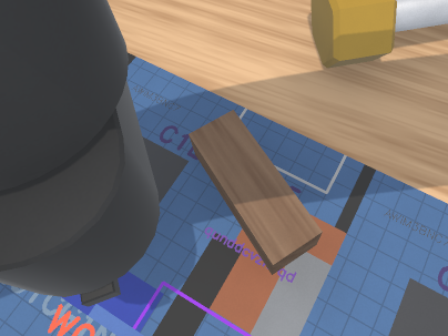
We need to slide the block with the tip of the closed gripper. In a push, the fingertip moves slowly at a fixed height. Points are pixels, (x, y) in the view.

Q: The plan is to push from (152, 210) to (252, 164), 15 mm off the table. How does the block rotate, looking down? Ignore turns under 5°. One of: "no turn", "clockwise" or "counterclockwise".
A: clockwise

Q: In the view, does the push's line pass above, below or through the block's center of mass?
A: Above it

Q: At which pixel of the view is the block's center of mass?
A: (251, 189)
